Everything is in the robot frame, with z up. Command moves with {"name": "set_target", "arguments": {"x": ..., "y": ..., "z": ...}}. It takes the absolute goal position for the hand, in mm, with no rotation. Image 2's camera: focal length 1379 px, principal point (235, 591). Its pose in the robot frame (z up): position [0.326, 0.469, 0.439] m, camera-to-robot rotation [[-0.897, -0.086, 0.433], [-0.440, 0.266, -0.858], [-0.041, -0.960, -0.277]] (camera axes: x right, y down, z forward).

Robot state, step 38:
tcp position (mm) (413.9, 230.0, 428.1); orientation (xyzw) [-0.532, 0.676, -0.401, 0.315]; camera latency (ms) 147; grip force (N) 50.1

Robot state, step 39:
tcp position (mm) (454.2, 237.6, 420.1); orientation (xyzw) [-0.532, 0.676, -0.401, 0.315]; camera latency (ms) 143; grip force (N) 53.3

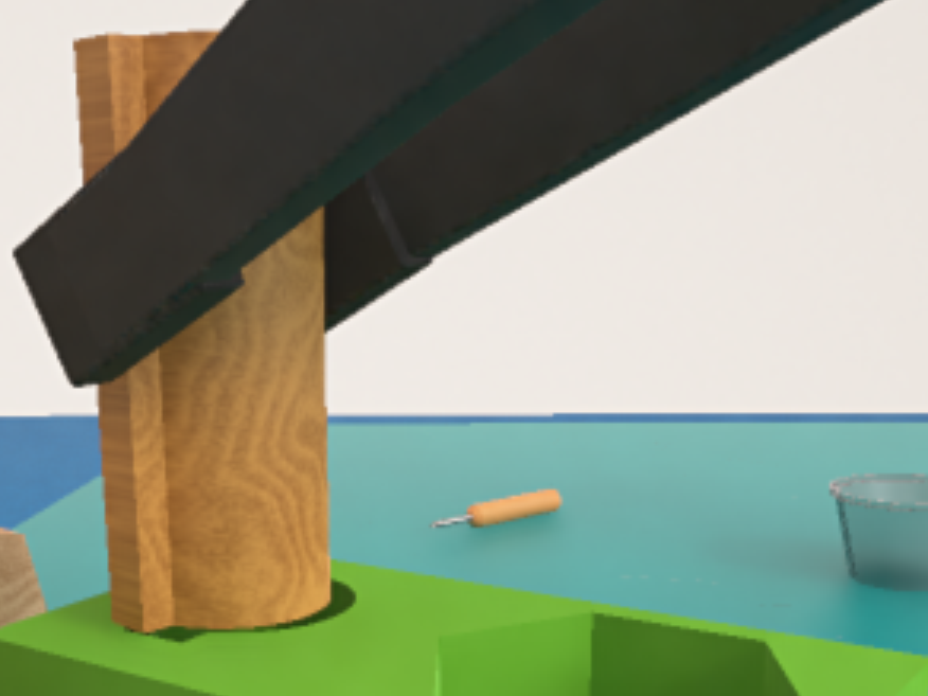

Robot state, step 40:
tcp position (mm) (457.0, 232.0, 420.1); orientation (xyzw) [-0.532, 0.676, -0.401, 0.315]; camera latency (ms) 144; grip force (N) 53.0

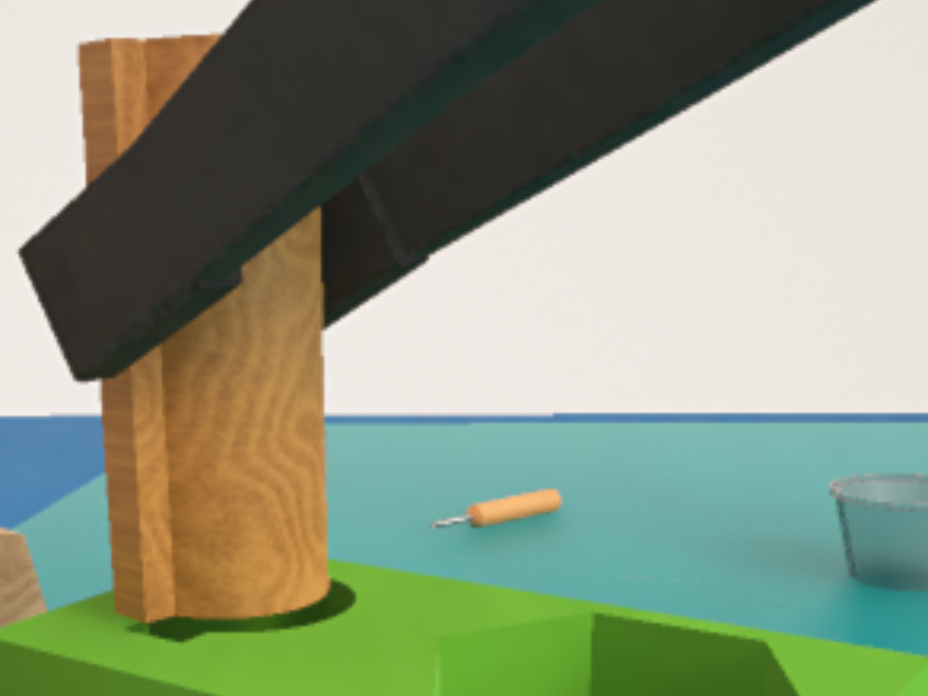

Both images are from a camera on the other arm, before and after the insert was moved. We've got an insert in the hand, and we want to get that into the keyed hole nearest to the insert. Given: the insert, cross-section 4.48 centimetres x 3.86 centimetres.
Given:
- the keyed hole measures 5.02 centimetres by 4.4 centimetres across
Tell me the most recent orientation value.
[-0.532, 0.676, -0.401, 0.315]
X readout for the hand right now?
457.0
